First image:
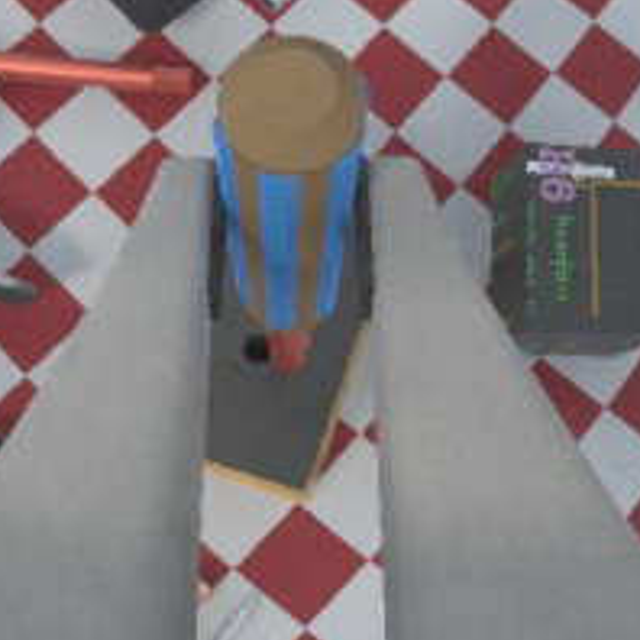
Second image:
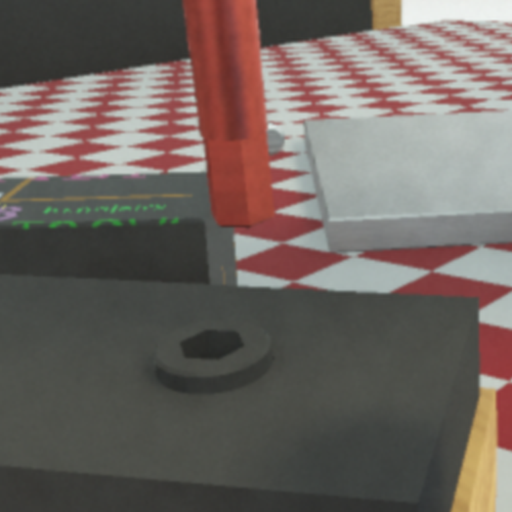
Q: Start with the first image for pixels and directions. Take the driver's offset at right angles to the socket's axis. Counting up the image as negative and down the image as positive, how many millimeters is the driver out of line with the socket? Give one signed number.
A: +5 mm
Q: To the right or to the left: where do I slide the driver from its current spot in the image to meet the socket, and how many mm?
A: To the left, 7 mm
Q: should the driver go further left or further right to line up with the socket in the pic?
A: further left
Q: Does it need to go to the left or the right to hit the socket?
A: left
